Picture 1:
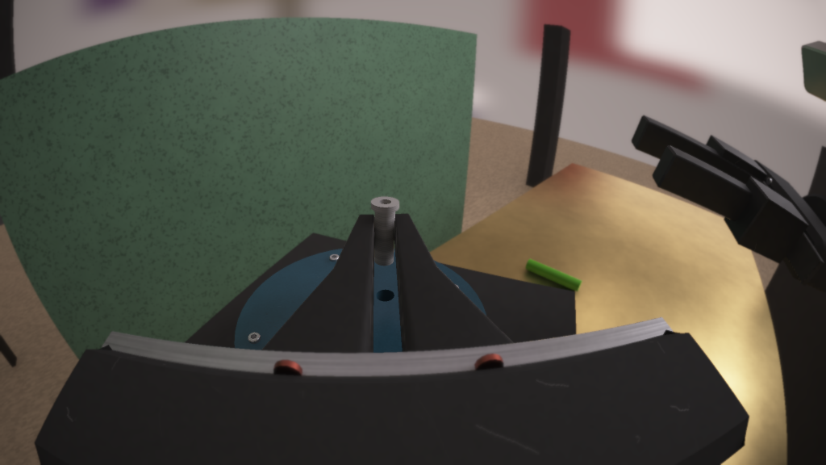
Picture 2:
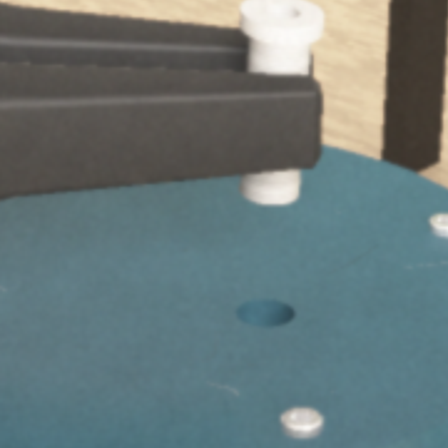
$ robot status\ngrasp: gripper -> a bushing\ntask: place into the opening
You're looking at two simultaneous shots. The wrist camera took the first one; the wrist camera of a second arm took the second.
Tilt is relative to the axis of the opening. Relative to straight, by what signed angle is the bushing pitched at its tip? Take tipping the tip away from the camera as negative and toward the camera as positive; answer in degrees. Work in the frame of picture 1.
+2°
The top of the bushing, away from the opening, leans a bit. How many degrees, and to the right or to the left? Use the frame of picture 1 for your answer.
2° to the right
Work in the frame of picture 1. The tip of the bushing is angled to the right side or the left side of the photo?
It is angled to the left side.
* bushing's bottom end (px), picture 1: (383, 260)
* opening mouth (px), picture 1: (385, 295)
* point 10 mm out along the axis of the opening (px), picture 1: (384, 274)
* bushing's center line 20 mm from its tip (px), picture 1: (384, 209)
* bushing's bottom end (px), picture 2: (269, 190)
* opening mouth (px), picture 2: (265, 313)
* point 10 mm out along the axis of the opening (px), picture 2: (267, 239)
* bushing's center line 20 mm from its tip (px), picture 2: (280, 34)
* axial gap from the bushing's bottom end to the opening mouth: 16 mm
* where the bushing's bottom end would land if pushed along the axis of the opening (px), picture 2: (266, 312)
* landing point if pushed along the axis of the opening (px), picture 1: (385, 295)
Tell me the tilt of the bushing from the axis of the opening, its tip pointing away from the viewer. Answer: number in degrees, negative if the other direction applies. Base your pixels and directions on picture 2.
2
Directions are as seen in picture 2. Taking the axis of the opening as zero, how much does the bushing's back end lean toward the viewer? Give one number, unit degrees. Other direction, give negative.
2
